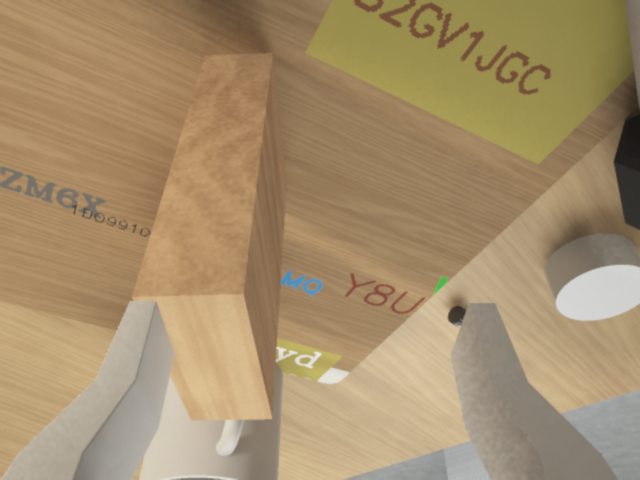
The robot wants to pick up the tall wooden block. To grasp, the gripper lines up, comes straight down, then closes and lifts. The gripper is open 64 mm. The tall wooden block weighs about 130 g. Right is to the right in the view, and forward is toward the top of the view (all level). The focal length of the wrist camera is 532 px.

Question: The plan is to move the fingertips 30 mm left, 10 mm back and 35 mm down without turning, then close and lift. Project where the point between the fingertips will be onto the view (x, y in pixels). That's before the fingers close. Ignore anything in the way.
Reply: (207, 242)

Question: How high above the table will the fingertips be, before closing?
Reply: 97 mm

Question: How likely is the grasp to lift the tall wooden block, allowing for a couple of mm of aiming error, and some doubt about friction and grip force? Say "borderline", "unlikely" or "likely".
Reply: likely

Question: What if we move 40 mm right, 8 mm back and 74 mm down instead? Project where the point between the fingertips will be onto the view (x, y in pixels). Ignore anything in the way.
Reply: (438, 151)

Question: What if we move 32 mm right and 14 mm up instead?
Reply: (473, 389)

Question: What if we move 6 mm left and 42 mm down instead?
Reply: (291, 200)

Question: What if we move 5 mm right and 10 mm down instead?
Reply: (333, 295)

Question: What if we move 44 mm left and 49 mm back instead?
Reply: (159, 428)

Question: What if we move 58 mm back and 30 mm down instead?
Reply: (315, 351)
